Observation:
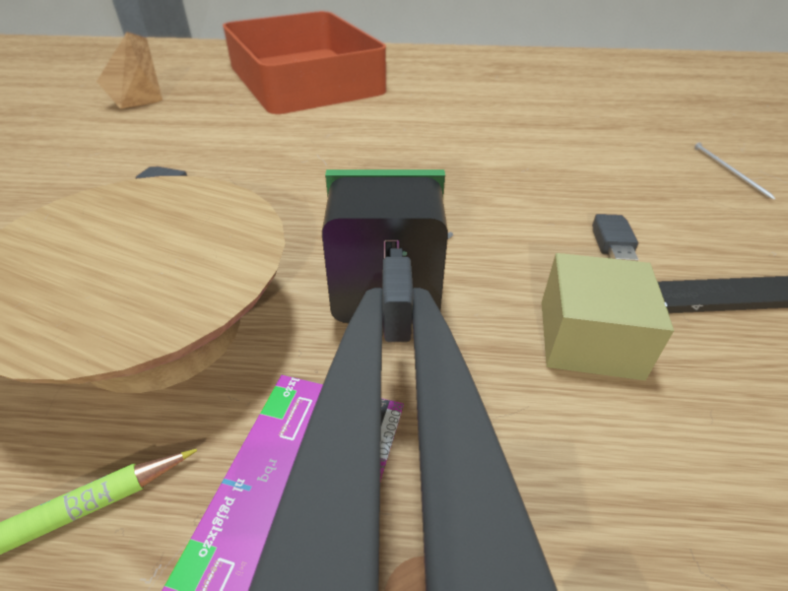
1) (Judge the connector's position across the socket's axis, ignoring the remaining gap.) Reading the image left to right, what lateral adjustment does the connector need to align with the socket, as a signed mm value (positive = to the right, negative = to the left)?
-2 mm
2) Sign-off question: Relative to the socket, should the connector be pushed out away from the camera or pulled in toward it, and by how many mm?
Out away from the camera, 3 mm
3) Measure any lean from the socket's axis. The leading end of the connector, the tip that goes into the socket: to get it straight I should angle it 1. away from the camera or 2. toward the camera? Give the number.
2
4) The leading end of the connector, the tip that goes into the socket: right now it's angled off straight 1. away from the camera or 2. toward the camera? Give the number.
1
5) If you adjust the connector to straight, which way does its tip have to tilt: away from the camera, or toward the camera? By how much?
Toward the camera, 10 degrees
